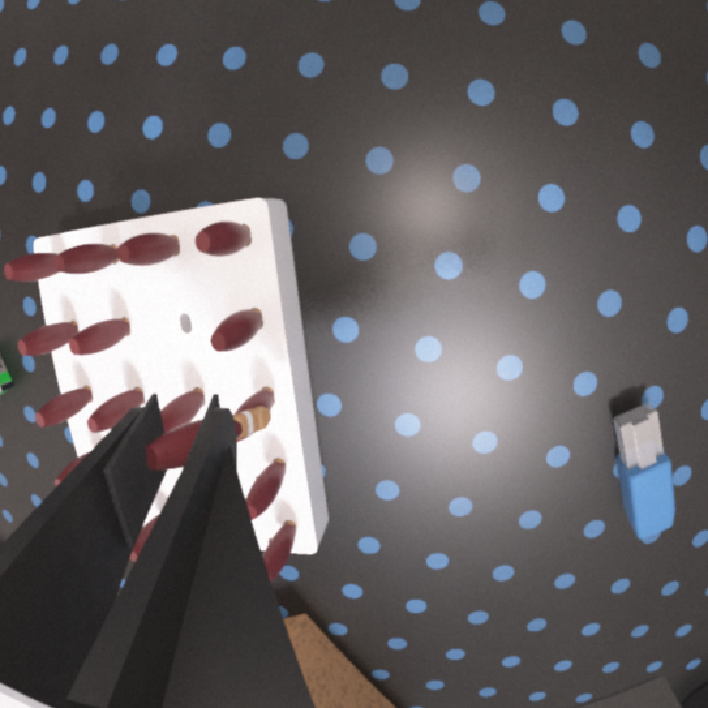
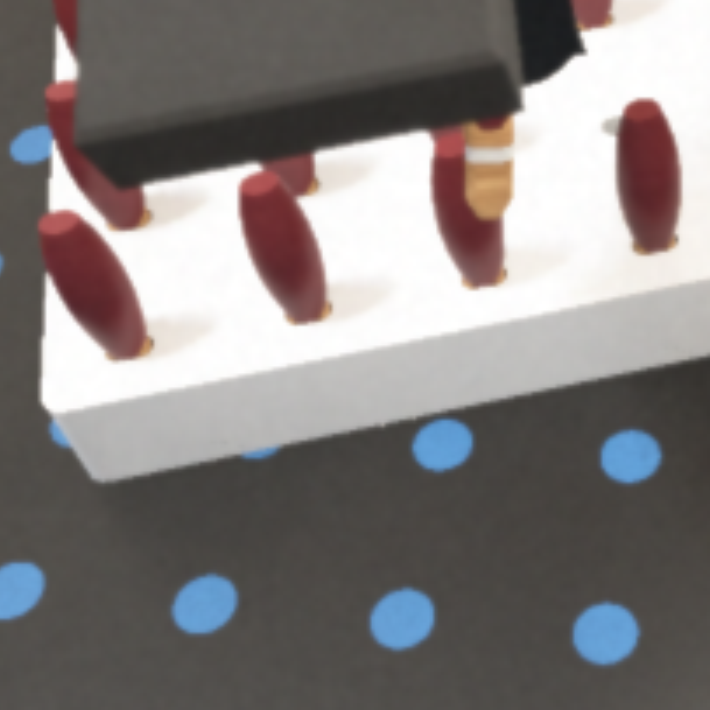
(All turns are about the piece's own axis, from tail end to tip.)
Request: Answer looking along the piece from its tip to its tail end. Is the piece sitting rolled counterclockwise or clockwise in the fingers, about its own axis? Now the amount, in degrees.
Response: 2° clockwise
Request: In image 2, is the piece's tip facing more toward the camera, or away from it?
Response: Away
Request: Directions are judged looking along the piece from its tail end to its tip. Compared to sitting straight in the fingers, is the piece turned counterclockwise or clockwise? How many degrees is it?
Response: 2° counterclockwise
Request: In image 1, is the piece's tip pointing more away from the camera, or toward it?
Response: Away
